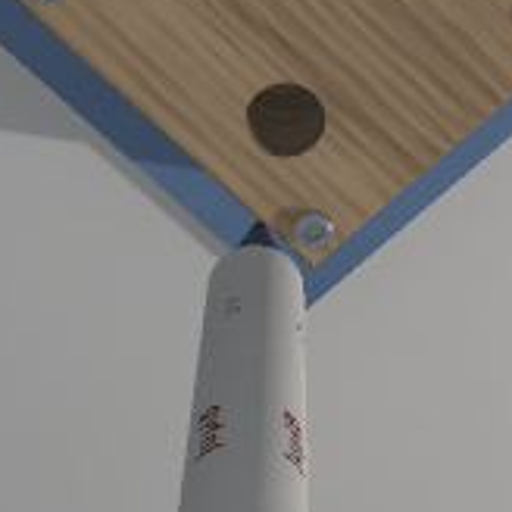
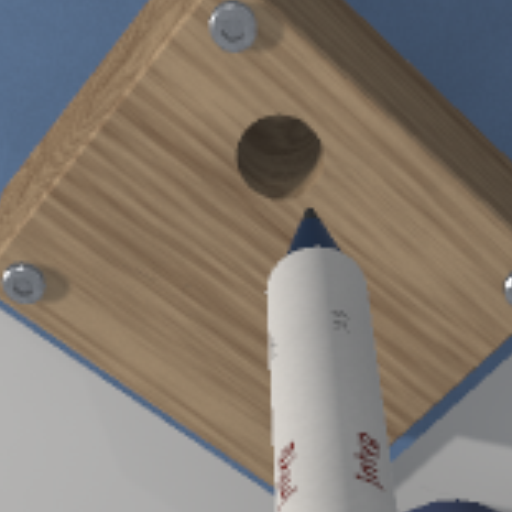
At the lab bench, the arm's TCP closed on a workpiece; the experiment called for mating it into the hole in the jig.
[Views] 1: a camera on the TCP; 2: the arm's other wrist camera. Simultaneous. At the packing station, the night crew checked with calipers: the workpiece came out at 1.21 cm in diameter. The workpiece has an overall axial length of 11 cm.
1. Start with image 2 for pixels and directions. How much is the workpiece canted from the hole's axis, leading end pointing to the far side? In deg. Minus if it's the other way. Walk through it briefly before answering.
If it were straight, the workpiece would be seen about 26° from end-on
It's seen about 28° from end-on
Its back end leans 28 - 26 = 2° to the far side, so its leading end points to the near side
=> -2

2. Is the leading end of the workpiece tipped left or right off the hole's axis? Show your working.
Leading end at x=309, y=211
50 mm back along its center line: x=331, y=451
If it were straight, that would be at x=318, y=435
The difference has a component of 12.7 px right
At about 9.61 px/mm, that's 12.7 / 9.61 = 1.3 mm
Its back end leans asin(1.3 / 50) = 1° that way, so its leading end points left
=> Left

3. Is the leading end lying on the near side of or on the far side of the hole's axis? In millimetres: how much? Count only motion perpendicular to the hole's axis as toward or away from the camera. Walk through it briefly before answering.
Image 2: leading end at x=309, y=211, hole at x=280, y=158
Image 1: leading end at x=259, y=224, hole at x=285, y=120
Let g be the gap along the axis, d the offset away from image 2's camera, and s the offset to the right in image 2
s ≈ 3.9 mm
In image 2 it looks 6.4 mm out along the axis: 0.41 g + 0.91 d - 0.02 s = 6.4
In image 1 it looks 14.3 mm out along the axis: 0.38 g - 0.92 d - 0.11 s = 14.3
Solving: g = 26.8 mm, d = -4.9 mm
=> 4.9 mm to the near side
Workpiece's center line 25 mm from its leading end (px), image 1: x=254, y=310
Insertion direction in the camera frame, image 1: [-0.02, -0.37, 0.93]
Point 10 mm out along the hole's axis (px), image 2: x=280, y=189
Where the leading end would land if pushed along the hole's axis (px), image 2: x=306, y=125
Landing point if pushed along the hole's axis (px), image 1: x=259, y=147
